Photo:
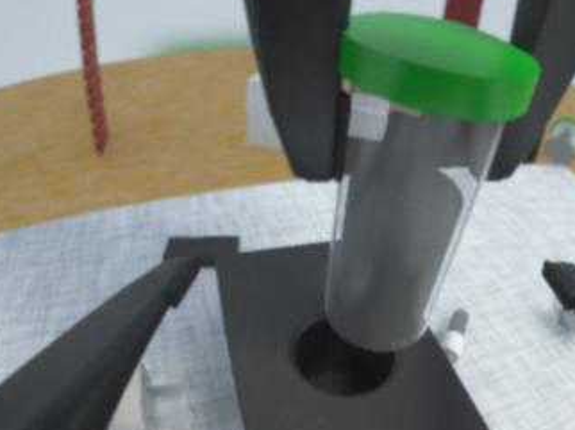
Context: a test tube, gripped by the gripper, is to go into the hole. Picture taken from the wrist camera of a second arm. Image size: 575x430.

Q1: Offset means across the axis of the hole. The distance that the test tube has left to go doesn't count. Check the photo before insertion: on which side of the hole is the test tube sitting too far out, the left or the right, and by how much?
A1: The right, 7.1 mm
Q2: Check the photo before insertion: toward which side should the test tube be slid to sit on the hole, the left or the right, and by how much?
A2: The left, 7.1 mm
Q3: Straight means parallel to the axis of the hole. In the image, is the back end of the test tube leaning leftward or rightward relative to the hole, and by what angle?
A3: Rightward, 2°
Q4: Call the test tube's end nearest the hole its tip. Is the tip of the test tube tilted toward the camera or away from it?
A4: away
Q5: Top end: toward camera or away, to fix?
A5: away
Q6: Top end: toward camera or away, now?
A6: toward
